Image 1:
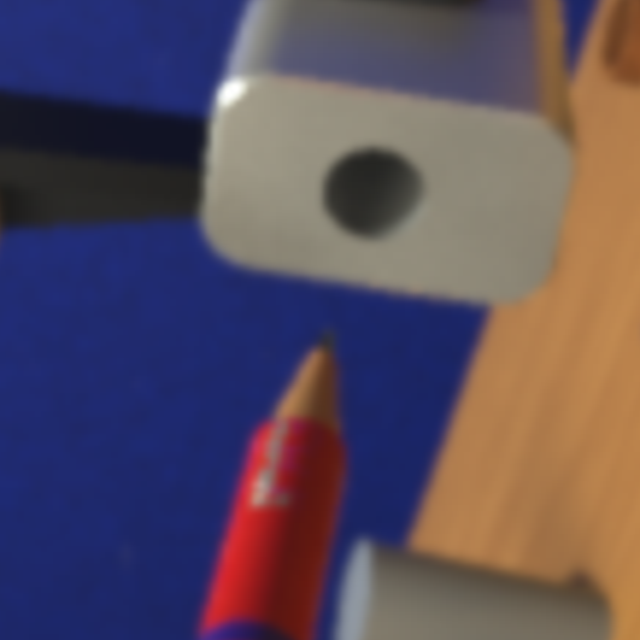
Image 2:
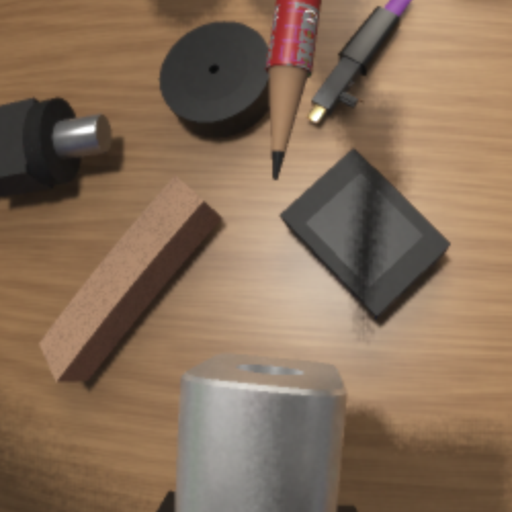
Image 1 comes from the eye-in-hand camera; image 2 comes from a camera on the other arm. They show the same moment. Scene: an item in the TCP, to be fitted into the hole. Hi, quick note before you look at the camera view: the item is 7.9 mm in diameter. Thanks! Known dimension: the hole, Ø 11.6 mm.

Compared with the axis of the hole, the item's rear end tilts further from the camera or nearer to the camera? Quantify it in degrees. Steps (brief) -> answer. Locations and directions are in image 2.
If it were straight, the item would be seen about 102° from end-on
It's seen about 98° from end-on
Its rear end leans 102 - 98 = 4° nearer to the camera, so its leading end points further from the camera
So: 4 degrees nearer
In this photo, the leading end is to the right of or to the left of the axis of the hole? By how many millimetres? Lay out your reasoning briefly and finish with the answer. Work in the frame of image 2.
Leading end at [275, 179], hole at [270, 369]
Gap along the axis ≈ 31.1 mm
Pushed straight in, it lands at [256, 370]
Its miss has a component of 14.0 px to the left
Scale that way ≈ 6.08 px/mm
Offset = 14.0 / 6.08 = 2.3 mm
So: 2.3 mm left
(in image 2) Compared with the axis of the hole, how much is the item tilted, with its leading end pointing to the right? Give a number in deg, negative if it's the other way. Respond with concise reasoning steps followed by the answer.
Leading end at [275, 179]
30 mm back along its center line: [297, 12]
If it were straight, that would be at [298, 17]
The difference has a component of 1.6 px to the left
At about 5.7 px/mm, that's 1.6 / 5.7 = 0.3 mm
Its rear end leans asin(0.3 / 30) = 1° that way, so its leading end points to the right
So: 1
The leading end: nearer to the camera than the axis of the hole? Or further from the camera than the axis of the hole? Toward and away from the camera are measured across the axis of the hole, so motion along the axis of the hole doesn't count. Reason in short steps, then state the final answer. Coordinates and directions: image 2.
Image 2: leading end at [275, 179], hole at [270, 369]
Image 1: leading end at [329, 333], hole at [374, 194]
Let g be the gap along the axis, d the offset away from image 2's camera, and s the offset to the right in image 2
s ≈ -2.3 mm
In image 2 it looks 30.6 mm out along the axis: 0.99 g + 0.12 d = 30.6
In image 1 it looks -2.8 mm across the axis (right is positive): 1.0 d + 0.02 s = -2.8
Solving: g = 31.2 mm, d = -2.8 mm
So: Nearer
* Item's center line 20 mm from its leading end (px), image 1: [298, 463]
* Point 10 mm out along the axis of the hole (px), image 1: [369, 241]
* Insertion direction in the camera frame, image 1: [-0.02, -0.45, 0.89]
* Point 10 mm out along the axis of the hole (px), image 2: [275, 309]
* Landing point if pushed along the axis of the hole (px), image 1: [350, 174]
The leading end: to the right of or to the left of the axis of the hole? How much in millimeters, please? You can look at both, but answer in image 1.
2.8 mm left
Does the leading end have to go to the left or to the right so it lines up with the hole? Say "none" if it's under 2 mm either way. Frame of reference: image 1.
Right
